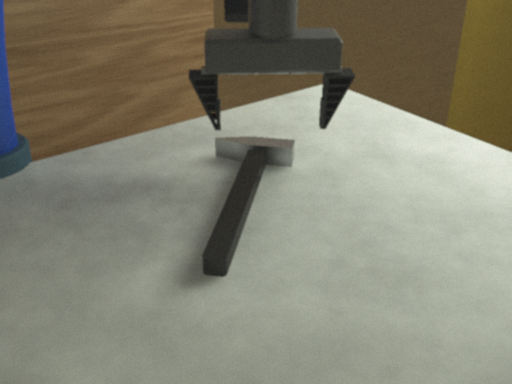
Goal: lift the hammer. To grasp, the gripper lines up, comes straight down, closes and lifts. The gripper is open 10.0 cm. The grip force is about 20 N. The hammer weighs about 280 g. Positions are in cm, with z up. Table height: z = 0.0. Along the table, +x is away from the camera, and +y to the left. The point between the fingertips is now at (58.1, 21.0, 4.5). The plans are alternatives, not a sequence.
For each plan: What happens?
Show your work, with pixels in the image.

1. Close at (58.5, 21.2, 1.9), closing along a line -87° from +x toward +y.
Open fingertips: (219, 149) and (315, 148)
Their height above the table: 1.9 cm
Way in: clear.
The fingers overlap it by 0.3 cm from their tips.
They meet a corner or a slope.
That's too steep for friction to hold.
Answer: It slips out as the fingers close.

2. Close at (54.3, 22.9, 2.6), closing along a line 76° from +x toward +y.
Open fingertips: (201, 155) and (301, 166)
Their height above the table: 2.6 cm
Way in: clear.
Between the pads: nothing. They close 1.0 cm short of it.
Answer: The fingers miss it, and close on air.

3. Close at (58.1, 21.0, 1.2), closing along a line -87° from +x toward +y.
Open fingertips: (221, 157) and (317, 156)
Their height above the table: 1.2 cm
Way in: clear.
The fingers overlap it by 1.0 cm from their tips.
Width at the pads: 4.9 cm
Once gripped, the pads press on it about 15° from head-on.
Weight: about 280 g
Center of mass: (258, 157), 1.3 cm horizontally from the middle of where it's gripped
The pads can hold that.
Answer: It's held firmly, and lifts cleanly.

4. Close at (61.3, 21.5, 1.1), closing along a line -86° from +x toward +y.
Open fingertips: (218, 145) and (310, 143)
Their height above the table: 1.1 cm
Way in: a finger hits the hammer at (217, 138).
Answer: A finger hits the hammer on the way in.

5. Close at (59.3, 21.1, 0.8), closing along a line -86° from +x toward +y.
Open fingertips: (220, 156) and (315, 154)
Their height above the table: 0.8 cm
Way in: clear.
The fingers overlap it by 1.4 cm from their tips.
Width at the pads: 5.2 cm
Once gripped, the pads press on it about 20° from head-on.
Weight: about 280 g
Center of mass: (258, 157), 1.0 cm horizontally from the middle of where it's gripped
The pads can hold that.
Answer: It's held firmly, and lifts cleanly.
